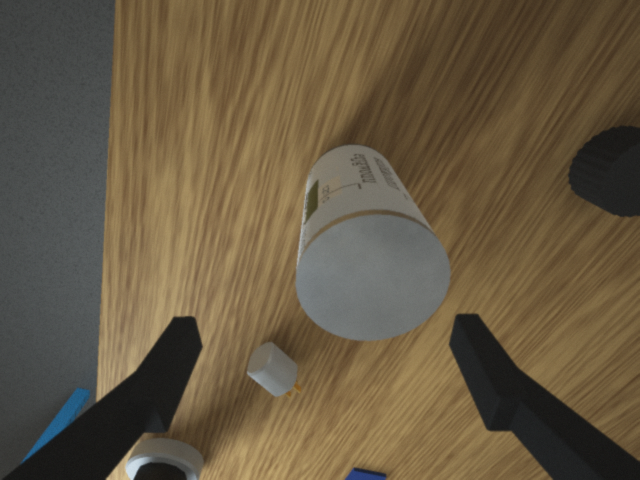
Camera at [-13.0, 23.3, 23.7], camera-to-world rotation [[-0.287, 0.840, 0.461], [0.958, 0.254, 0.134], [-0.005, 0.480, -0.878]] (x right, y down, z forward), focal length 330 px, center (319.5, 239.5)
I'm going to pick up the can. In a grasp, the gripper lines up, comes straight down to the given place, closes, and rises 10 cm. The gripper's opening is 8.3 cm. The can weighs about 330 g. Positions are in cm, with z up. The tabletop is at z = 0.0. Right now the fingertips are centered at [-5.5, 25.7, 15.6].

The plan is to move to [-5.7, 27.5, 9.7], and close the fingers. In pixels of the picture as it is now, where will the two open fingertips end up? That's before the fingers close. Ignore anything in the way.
[276, 249] and [444, 247]

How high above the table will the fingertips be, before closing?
9.7 cm

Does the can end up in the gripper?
Yes

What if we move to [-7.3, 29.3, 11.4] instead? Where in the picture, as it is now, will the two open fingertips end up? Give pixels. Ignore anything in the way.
[320, 250] and [513, 247]

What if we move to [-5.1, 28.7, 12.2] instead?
[293, 297] and [484, 295]

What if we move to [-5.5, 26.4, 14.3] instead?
[231, 309] and [457, 307]

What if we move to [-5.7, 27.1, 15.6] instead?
[243, 335] and [493, 333]

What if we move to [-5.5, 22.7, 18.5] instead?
[36, 394] and [380, 391]

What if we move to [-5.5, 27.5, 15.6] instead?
[252, 343] and [498, 341]

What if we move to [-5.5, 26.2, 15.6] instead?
[214, 335] and [464, 332]

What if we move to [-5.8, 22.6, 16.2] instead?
[91, 317] and [369, 314]
